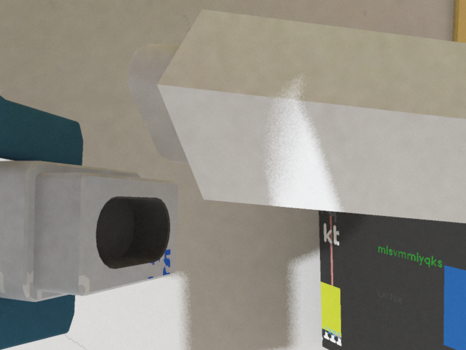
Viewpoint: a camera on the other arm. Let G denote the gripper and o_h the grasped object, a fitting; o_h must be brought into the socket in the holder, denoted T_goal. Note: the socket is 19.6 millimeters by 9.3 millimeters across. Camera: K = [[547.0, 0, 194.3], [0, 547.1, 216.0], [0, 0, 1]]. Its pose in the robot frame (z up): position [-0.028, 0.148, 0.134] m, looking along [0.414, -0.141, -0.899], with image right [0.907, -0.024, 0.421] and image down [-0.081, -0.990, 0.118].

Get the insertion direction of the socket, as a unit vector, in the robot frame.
[-0.64, 0.00, -0.77]
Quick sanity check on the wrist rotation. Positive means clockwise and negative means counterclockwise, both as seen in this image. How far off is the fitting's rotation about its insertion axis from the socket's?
36°
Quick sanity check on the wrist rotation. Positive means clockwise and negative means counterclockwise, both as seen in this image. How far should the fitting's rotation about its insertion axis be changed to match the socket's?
-36°
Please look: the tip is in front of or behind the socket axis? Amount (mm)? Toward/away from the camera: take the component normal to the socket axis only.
6 mm in front
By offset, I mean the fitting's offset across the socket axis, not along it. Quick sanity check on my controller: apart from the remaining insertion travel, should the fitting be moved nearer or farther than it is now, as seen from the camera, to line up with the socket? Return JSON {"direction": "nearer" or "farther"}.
{"direction": "farther"}
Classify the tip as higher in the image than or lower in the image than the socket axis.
Higher
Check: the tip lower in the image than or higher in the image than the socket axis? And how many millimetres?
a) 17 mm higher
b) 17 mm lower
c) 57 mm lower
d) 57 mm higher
a
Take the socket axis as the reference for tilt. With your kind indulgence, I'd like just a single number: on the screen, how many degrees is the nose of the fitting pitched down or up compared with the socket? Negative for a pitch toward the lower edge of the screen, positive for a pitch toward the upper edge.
+8°
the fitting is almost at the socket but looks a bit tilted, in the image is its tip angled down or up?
its tip is angled up.
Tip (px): (156, 106)
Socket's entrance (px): (137, 231)
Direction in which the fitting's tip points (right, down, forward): [-0.89, -0.18, 0.42]
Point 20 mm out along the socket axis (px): (271, 239)
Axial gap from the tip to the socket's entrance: 7 mm
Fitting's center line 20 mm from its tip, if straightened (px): (315, 97)
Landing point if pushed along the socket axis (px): (111, 108)
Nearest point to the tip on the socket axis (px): (178, 233)
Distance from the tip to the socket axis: 18 mm
